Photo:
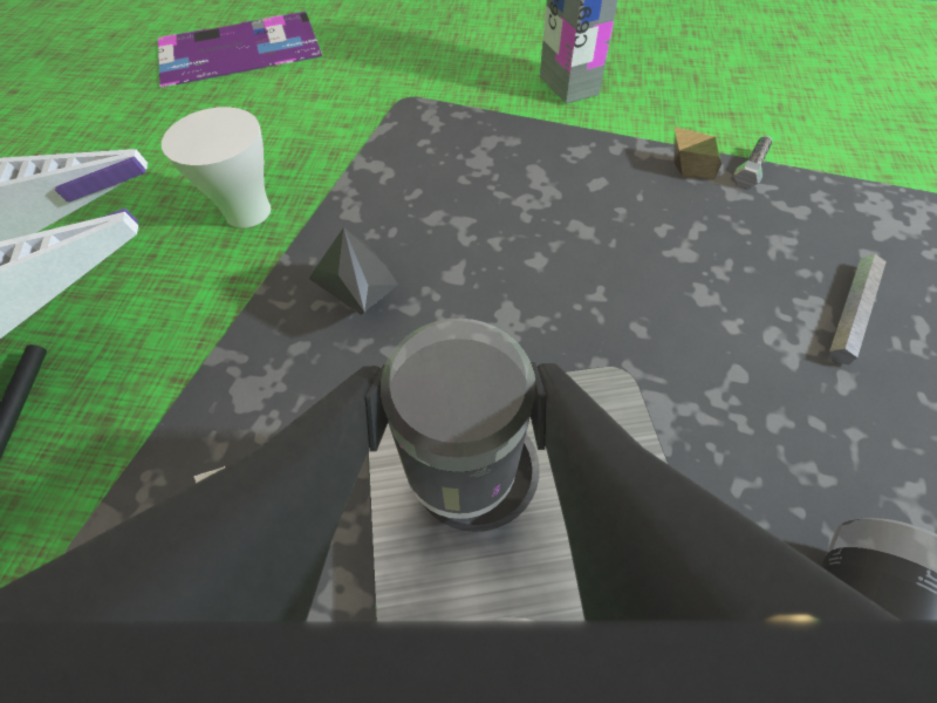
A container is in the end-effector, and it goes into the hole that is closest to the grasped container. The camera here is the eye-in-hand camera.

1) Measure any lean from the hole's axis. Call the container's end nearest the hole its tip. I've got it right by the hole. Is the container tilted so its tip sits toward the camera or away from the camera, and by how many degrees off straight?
Tip away from the camera, 3°

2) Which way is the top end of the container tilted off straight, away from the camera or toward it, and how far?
Toward the camera, 3 degrees

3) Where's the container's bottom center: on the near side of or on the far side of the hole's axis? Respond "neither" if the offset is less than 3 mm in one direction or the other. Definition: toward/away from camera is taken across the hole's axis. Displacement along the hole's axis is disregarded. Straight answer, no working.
neither

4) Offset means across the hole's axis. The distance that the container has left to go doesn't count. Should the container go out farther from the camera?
Yes

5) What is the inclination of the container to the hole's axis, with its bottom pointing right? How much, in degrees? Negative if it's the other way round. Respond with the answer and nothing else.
-1

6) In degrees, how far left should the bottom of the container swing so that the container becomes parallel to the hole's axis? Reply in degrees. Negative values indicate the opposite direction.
-1

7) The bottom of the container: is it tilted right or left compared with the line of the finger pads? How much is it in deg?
left, 2°

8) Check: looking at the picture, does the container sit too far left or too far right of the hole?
Too far left

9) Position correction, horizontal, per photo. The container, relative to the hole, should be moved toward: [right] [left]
Right

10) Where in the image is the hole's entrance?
(475, 466)

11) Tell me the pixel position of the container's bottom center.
(461, 464)

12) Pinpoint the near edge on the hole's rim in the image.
(479, 523)

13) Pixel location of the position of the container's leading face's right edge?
(508, 461)

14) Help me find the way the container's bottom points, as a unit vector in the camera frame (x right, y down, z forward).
[0.00, 0.51, 0.86]

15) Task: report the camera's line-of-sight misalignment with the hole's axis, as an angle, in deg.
21°

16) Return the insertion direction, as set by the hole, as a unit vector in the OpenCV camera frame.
[0.02, 0.55, 0.84]

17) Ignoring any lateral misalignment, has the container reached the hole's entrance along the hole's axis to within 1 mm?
no

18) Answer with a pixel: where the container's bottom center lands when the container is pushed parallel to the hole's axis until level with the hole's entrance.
(461, 471)

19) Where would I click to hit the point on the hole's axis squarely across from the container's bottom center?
(475, 459)

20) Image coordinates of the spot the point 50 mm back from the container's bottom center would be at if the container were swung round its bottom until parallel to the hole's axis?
(452, 369)
